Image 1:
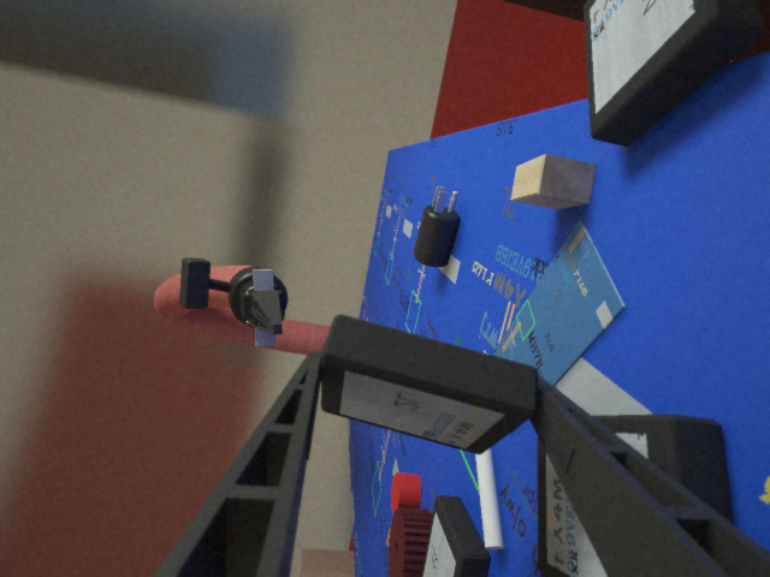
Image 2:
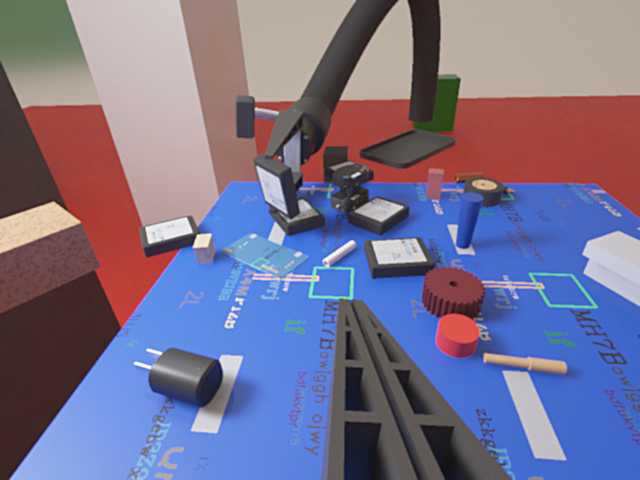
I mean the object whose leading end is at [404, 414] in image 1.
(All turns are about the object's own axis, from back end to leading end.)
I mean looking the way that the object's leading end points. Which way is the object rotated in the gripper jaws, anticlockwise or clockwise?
clockwise
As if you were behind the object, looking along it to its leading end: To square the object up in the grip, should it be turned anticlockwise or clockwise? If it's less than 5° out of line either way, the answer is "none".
anticlockwise
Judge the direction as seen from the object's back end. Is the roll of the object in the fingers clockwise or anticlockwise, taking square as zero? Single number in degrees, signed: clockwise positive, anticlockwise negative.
+12
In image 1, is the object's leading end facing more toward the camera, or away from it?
away
